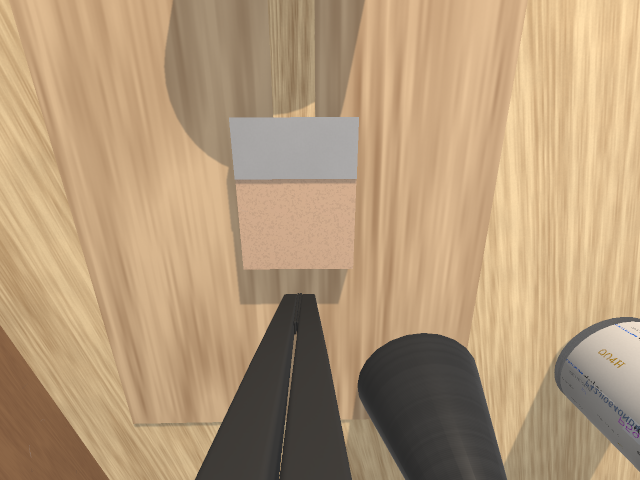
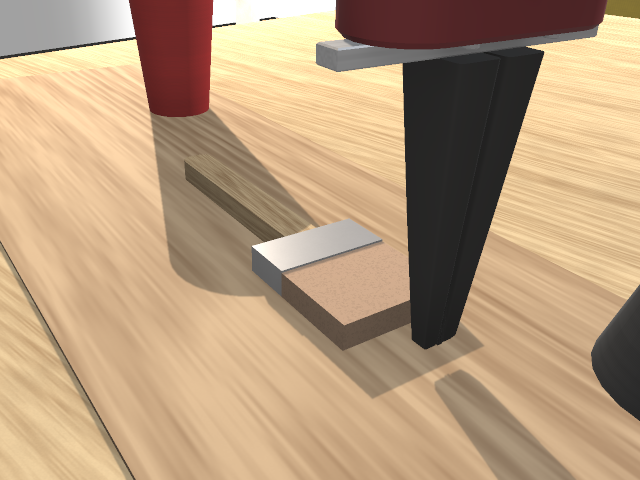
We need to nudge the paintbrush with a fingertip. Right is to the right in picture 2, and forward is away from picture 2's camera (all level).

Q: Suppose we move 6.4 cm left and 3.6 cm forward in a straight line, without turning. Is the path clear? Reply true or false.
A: false
